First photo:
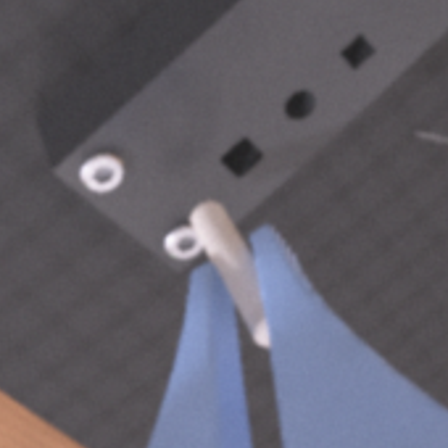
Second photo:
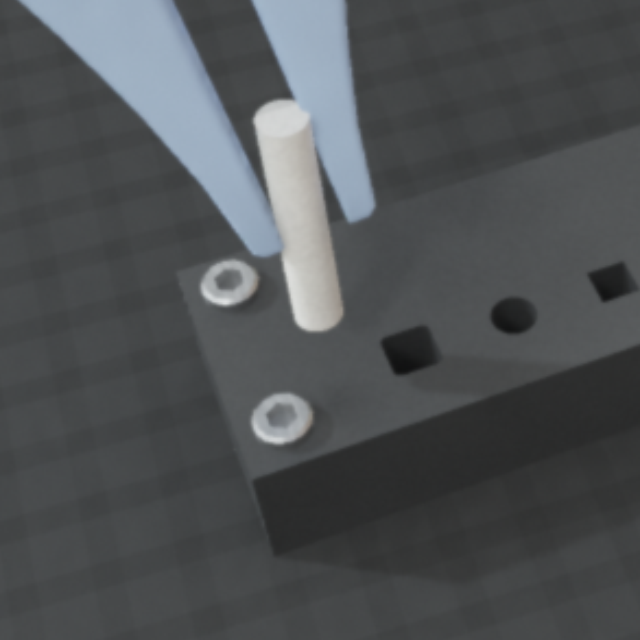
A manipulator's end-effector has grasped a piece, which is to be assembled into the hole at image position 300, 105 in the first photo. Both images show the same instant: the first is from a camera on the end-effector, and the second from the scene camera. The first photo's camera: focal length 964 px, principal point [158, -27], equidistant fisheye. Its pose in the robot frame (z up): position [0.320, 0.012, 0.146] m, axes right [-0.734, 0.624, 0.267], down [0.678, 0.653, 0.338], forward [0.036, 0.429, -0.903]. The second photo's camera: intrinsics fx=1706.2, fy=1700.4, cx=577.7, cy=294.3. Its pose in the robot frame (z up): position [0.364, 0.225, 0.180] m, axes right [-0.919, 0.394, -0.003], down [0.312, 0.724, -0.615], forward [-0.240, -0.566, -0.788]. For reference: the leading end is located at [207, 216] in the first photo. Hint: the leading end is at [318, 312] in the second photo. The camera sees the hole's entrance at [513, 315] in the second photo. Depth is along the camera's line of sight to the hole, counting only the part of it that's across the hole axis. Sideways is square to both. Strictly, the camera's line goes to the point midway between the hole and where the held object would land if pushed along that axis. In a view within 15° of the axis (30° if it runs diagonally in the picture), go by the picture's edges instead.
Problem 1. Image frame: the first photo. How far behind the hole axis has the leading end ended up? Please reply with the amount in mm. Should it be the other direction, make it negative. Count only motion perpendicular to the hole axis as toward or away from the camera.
0.8
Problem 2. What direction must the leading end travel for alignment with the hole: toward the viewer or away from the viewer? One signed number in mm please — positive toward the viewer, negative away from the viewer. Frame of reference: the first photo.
0.8
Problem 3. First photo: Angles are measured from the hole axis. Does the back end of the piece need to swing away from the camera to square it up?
Yes
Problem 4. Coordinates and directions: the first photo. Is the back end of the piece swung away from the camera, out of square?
No
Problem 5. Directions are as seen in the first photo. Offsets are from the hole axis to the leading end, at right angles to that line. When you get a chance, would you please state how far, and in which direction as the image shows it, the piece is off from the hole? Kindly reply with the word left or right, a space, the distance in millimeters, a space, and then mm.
left 22.5 mm
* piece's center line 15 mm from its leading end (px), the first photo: [237, 268]
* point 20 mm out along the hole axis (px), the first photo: [352, 166]
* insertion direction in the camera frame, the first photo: [-0.27, -0.34, 0.90]
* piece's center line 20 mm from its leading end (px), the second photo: [295, 188]
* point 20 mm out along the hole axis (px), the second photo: [507, 206]
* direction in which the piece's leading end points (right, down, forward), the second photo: [0.01, 0.66, 0.75]
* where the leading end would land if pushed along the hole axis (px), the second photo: [328, 359]
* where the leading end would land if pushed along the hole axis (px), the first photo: [190, 186]
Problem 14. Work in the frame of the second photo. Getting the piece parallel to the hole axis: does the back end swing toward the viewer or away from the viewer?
toward
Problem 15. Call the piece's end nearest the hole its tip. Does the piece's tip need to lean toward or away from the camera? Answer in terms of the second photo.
It needs to lean away from the camera.
